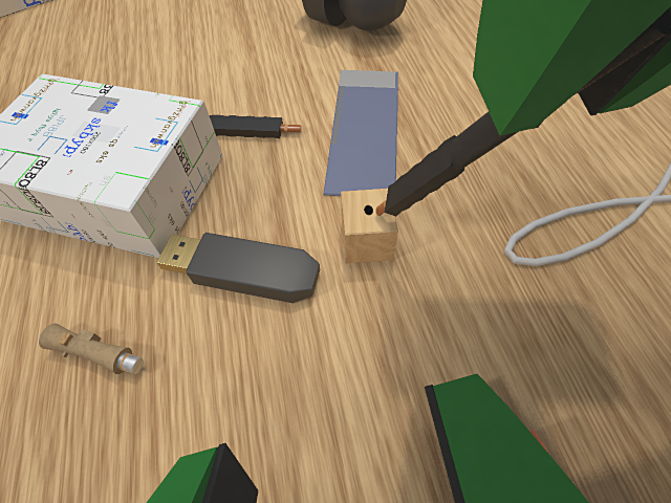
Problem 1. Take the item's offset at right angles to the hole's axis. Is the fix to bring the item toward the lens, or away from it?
Away from the lens, 1.7 mm.

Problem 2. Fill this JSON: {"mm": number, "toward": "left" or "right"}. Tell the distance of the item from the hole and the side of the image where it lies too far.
{"mm": 3.3, "toward": "right"}

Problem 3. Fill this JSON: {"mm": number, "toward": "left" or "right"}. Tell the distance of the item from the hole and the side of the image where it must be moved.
{"mm": 3.3, "toward": "left"}

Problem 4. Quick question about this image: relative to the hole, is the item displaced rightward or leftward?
It's displaced rightward.

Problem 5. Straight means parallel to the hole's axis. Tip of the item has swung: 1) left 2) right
1

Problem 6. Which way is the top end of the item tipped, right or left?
It's tipped right.

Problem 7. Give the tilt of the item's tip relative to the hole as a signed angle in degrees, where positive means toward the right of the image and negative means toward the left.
-25°

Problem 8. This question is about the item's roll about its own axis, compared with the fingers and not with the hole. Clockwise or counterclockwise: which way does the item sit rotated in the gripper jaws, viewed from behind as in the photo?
Clockwise

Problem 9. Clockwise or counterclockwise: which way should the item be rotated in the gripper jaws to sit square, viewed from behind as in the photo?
Counterclockwise

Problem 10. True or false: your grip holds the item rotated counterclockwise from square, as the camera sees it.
False

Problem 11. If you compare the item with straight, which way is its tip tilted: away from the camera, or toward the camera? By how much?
Away from the camera, 15 degrees

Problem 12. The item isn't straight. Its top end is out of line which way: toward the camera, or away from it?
toward
